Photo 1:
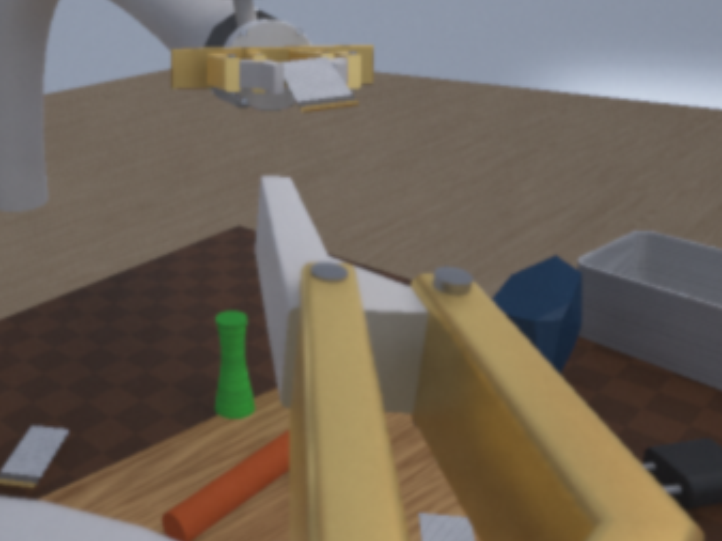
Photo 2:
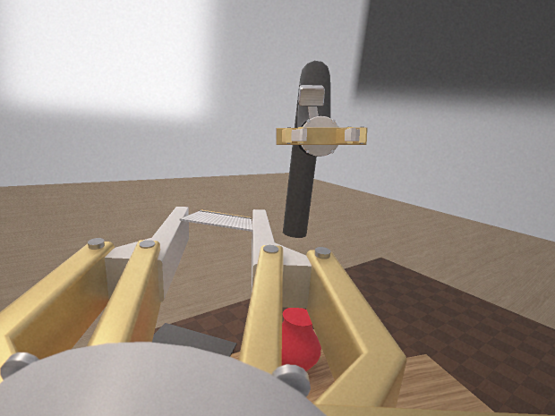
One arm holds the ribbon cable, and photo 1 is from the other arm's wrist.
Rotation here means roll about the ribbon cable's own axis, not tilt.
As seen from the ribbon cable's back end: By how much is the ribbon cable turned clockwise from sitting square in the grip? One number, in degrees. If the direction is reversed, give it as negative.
6

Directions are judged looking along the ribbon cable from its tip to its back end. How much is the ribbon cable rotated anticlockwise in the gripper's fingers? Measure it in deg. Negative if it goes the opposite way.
6

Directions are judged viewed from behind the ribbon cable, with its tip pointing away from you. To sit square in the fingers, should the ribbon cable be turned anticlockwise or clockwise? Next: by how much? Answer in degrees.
anticlockwise, 6 degrees
